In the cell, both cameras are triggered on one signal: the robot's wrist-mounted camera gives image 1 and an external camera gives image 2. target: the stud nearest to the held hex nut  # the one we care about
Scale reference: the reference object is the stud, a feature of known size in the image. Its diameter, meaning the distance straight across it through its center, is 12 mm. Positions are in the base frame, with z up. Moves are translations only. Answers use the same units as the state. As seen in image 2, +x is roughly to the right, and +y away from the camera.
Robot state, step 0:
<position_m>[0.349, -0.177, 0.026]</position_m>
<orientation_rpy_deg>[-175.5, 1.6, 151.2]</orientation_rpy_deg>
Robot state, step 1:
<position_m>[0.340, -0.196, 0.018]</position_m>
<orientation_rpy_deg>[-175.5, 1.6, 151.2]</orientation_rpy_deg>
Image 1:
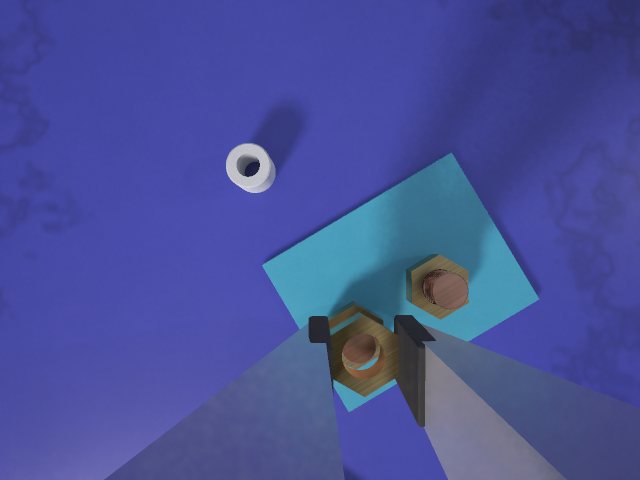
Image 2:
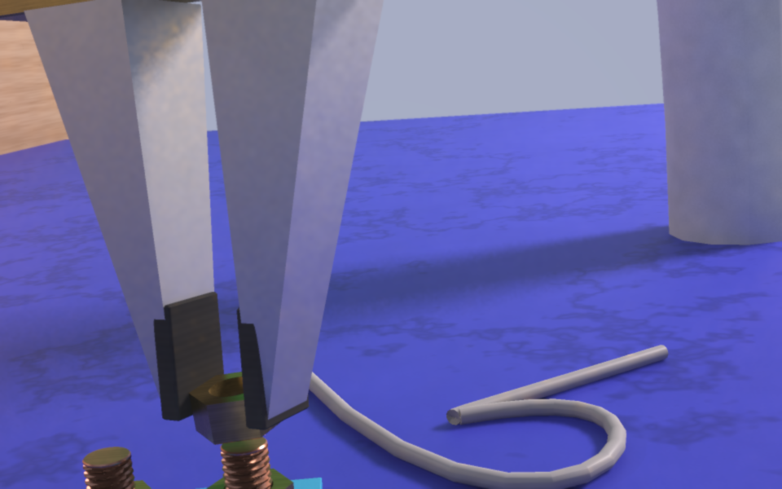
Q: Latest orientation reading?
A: [-175.5, 1.6, 151.2]
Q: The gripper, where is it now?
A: [0.340, -0.196, 0.018]
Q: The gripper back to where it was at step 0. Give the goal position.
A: [0.349, -0.177, 0.026]
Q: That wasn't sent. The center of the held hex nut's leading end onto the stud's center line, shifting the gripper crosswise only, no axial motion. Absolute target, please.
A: [0.340, -0.196, 0.018]
